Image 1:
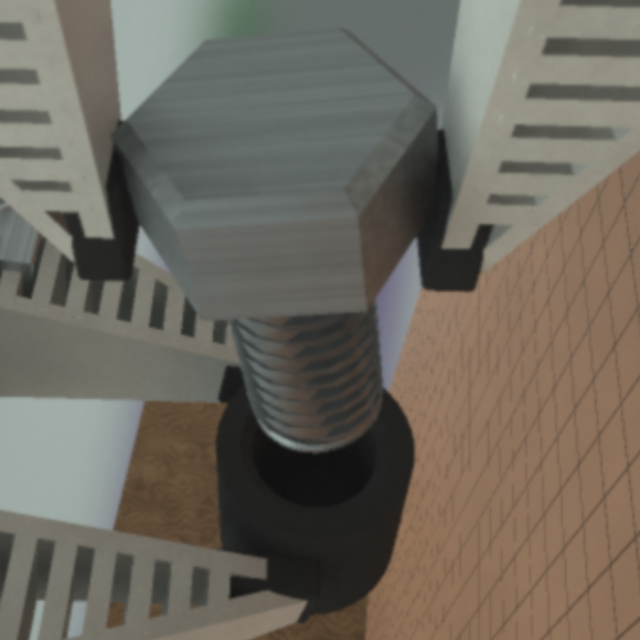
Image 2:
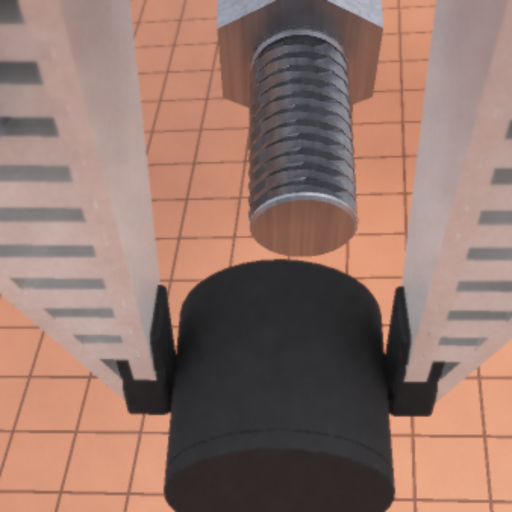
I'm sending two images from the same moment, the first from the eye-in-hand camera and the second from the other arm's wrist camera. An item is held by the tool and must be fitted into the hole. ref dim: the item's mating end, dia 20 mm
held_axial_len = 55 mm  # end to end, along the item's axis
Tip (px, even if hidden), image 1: (317,397)
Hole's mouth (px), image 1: (315,443)
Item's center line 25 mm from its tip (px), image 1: (298,288)
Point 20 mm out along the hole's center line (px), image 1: (321,374)
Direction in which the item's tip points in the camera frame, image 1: [0.13, 0.69, 0.71]
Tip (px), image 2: (303,230)
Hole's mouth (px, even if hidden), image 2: (280,324)
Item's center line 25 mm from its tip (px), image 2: (300,119)
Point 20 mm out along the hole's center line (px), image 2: (281,232)
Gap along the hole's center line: 20.0 mm
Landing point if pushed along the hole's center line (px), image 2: (304,321)
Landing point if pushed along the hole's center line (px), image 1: (311,464)
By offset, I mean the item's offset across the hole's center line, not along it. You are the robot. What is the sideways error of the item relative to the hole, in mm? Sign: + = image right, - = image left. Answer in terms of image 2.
+4.0 mm
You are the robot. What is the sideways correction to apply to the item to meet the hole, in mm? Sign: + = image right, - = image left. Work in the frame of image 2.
-4.0 mm
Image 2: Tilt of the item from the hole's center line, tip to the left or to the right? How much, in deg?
0.8 degrees right
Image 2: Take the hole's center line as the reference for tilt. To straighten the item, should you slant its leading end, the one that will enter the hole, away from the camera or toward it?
toward
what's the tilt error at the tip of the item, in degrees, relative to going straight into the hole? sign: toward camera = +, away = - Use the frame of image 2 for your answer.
-8.4°
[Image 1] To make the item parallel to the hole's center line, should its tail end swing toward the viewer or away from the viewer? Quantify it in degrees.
0.3 degrees toward
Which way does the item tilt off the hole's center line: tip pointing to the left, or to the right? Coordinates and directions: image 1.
Right
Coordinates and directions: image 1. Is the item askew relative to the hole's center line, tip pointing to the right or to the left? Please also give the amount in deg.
8.5 degrees right
